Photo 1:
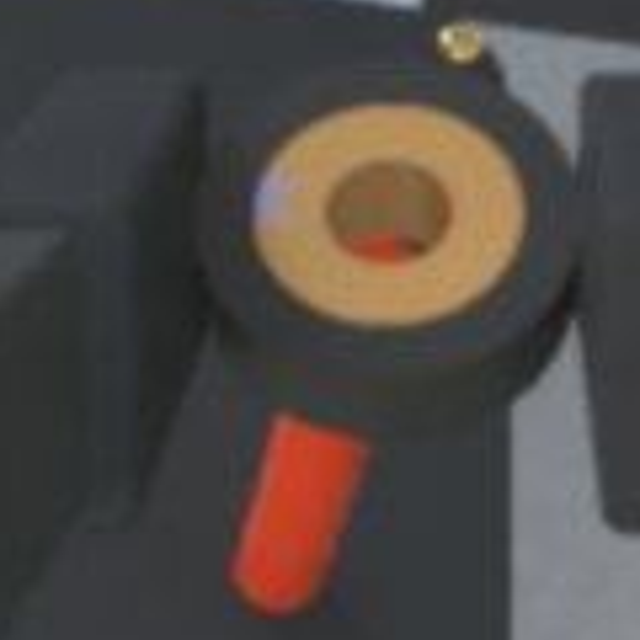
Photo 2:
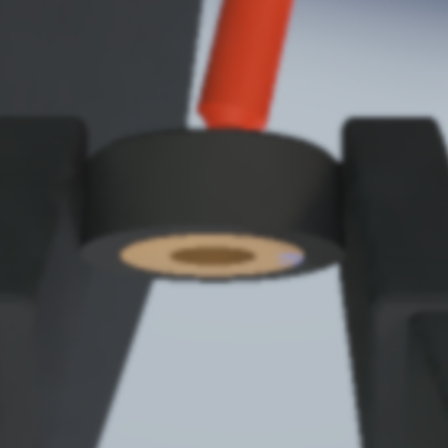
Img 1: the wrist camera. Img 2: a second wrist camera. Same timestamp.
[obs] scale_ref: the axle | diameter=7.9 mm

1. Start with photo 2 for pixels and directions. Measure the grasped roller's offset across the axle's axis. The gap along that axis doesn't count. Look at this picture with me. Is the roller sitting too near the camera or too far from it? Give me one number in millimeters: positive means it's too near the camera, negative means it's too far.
+5.1 mm
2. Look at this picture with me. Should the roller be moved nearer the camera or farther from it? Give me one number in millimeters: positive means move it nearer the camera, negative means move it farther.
-5.1 mm
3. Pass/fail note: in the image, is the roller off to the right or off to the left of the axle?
Off to the left
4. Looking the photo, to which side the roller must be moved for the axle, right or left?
Right
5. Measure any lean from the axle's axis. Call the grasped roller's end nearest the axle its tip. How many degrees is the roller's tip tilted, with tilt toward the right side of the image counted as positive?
-12°
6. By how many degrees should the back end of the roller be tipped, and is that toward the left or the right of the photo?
12°, toward the left.
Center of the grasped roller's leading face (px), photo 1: [392, 287]
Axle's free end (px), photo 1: [377, 267]
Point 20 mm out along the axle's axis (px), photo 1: [429, 104]
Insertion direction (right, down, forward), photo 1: [-0.22, 0.56, 0.80]
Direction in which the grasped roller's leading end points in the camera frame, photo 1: [-0.01, 0.57, 0.82]
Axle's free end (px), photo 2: [228, 129]
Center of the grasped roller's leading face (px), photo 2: [213, 162]
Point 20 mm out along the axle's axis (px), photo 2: [186, 319]
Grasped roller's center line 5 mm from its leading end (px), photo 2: [213, 211]
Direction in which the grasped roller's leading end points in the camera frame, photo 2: [0.00, -0.89, 0.46]
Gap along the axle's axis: 5.2 mm
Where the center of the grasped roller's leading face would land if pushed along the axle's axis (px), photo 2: [224, 114]
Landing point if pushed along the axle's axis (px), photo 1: [379, 326]
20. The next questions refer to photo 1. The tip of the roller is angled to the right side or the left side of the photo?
It is angled to the right side.
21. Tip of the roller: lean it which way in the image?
Left
